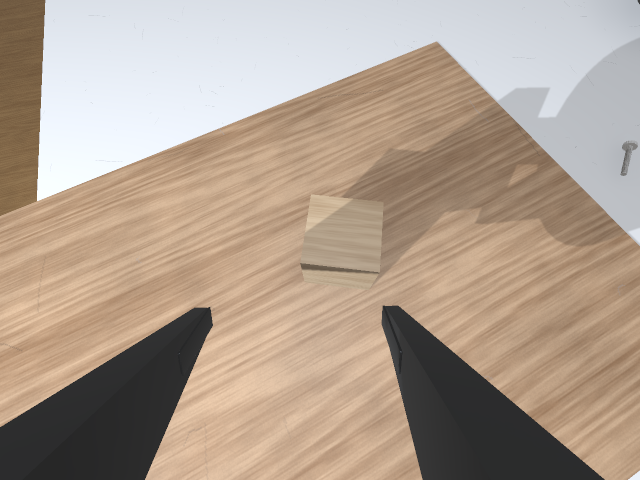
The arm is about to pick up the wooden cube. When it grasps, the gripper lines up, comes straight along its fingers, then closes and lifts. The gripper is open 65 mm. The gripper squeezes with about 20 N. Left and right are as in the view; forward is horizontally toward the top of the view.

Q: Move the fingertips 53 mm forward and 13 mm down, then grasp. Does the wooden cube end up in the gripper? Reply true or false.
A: false

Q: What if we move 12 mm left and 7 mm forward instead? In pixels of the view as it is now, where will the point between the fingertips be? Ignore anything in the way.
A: [267, 296]
